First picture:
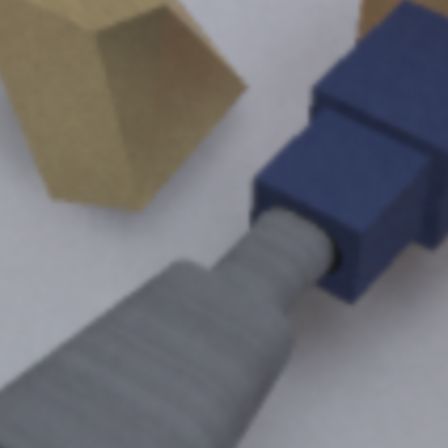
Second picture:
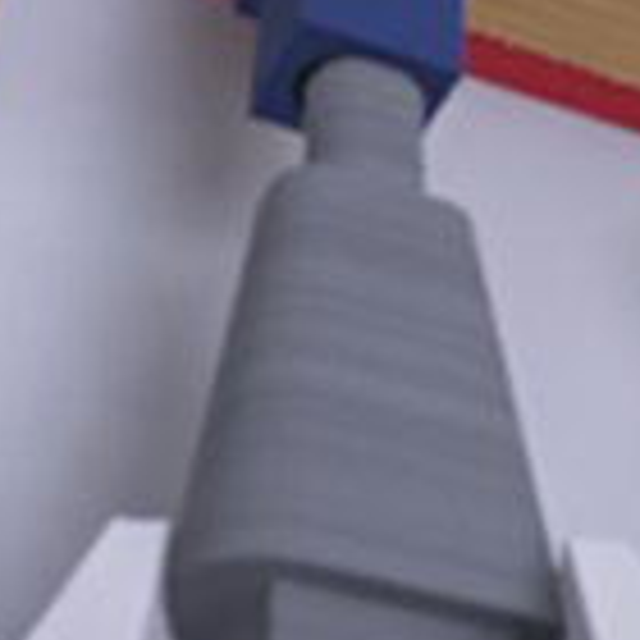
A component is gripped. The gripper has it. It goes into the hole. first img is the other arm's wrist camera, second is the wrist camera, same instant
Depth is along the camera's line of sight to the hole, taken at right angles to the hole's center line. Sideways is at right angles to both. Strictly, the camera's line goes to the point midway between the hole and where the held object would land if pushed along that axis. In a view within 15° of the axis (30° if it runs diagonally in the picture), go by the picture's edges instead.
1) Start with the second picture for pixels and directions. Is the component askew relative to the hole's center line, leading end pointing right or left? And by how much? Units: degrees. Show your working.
Leading end at (363, 94)
30 mm back along its center line: (363, 422)
If it were straight, that would be at (349, 420)
The difference has a component of 13.7 px right
At about 15.81 px/mm, that's 13.7 / 15.81 = 0.9 mm
Its rear end leans asin(0.9 / 30) = 2° that way, so its leading end points left
Final answer: 2° left
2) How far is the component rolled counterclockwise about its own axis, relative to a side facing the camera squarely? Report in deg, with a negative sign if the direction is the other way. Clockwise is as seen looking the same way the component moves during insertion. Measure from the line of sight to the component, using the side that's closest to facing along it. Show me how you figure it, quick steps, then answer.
Across its leading end, its midline runs from (313, 78) to (413, 110)
Square to the camera, that would run from (308, 95) to (419, 93)
So it's rolled about 25° clockwise
Final answer: -25
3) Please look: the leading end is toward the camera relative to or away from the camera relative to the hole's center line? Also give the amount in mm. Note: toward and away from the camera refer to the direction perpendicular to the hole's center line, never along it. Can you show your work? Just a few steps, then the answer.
The second picture: leading end at (363, 94), hole at (353, 96)
The first picture: leading end at (297, 238), hole at (302, 241)
Let g be the gap along the axis, d the offset away from the second picture's camera, and s the offset to the right in the second picture
s ≈ 0.8 mm
In the second picture it looks -0.2 mm out along the axis: 0.69 g + 0.73 d = -0.2
In the first picture it looks -0.6 mm across the axis (right is positive): 0.74 d + 0.67 s = -0.6
Solving: g = 1.3 mm, d = -1.5 mm
Final answer: 1.5 mm toward
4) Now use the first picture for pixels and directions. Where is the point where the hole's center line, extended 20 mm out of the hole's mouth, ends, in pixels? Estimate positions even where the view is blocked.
(193, 354)
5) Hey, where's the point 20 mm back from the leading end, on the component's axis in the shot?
(191, 353)
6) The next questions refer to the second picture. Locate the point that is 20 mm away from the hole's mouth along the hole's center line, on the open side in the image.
(342, 294)
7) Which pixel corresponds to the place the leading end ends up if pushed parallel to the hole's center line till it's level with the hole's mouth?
(364, 81)
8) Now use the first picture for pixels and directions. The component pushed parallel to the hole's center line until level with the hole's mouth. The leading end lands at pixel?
(305, 230)
